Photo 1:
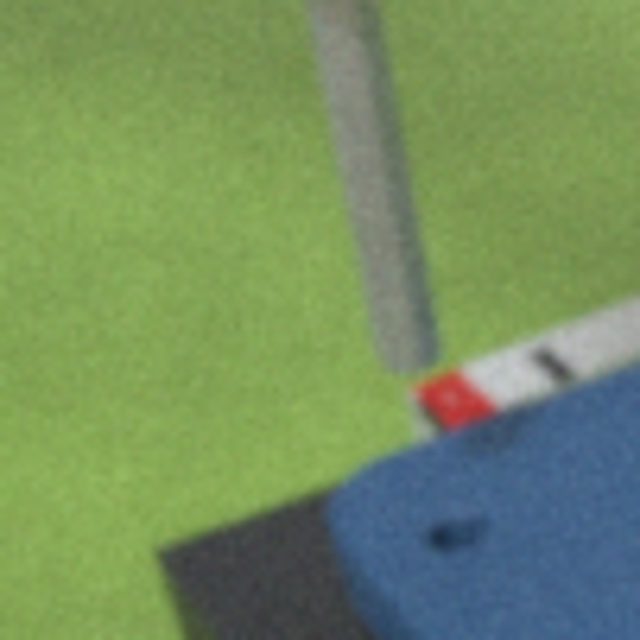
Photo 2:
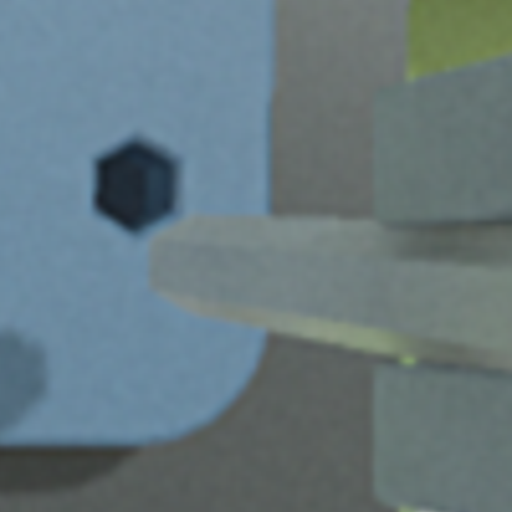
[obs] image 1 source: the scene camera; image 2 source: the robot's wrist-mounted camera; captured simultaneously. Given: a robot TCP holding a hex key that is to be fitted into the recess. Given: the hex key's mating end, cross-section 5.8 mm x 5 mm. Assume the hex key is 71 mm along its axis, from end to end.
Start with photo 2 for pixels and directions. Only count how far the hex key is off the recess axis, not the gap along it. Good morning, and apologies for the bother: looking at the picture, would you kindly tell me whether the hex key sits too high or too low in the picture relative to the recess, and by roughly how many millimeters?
Too low, by 4.9 mm
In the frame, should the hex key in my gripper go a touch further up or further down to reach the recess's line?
up
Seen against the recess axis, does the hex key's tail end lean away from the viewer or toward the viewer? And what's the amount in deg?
4° toward
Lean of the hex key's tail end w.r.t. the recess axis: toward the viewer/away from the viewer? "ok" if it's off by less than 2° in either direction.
Toward
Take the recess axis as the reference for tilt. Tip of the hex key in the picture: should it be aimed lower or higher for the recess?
lower
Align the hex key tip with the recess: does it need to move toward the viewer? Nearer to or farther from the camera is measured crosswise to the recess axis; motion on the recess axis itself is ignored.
No
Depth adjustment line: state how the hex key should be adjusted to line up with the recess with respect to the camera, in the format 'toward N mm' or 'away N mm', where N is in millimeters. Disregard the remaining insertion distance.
away 1.6 mm
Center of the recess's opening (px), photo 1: (457, 530)
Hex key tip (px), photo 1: (410, 362)
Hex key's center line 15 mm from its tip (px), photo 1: (380, 201)
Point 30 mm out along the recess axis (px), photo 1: (379, 228)
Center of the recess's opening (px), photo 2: (136, 186)
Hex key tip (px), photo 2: (191, 263)
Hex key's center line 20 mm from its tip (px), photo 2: (291, 275)
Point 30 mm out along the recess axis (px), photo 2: (311, 161)
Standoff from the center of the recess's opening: 14.4 mm
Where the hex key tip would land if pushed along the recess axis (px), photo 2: (118, 266)
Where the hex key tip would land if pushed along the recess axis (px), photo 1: (446, 500)
